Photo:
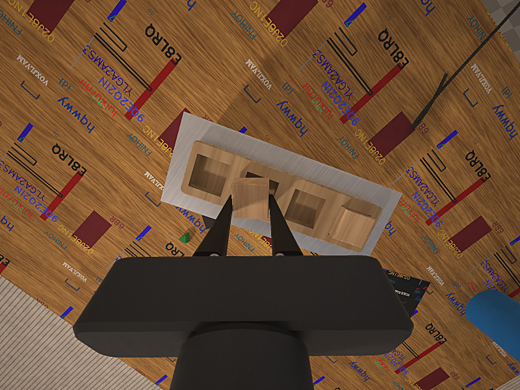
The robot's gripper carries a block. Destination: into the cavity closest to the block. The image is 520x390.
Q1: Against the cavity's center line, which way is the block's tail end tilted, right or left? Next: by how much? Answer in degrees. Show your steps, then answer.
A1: Leading end at (252, 193)
20 mm back along its center line: (250, 201)
If it were straight, that would be at (251, 198)
The difference has a component of 1.6 px left
At about 1.3 px/mm, that's 1.6 / 1.3 = 1.2 mm
Its tail end leans asin(1.2 / 20) = 3° that way, so its leading end points right
Final answer: 3° left
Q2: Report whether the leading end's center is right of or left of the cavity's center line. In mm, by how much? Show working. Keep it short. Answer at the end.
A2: Leading end at (252, 193), cavity at (257, 192)
Gap along the axis ≈ 2.4 mm
Pushed straight in, it lands at (252, 192)
Its miss has a component of 5.0 px left
Scale that way ≈ 1.14 px/mm
Offset = 5.0 / 1.14 = 4.4 mm
Final answer: 4.4 mm left
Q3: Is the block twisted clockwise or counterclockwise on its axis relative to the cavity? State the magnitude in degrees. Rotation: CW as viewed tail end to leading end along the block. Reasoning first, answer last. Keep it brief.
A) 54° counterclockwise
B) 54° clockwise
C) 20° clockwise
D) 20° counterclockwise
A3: Across its leading end, its midline runs from (237, 193) to (268, 193)
Matched to the cavity, that would run from (237, 188) to (267, 198)
So it's rolled about 20° counterclockwise
Final answer: D
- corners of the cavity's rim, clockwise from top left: (247, 171), (279, 182), (267, 213), (236, 202)
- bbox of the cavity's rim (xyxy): [236, 171, 279, 213]
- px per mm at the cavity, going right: 1.1
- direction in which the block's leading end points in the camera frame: [0.06, -0.32, 0.94]
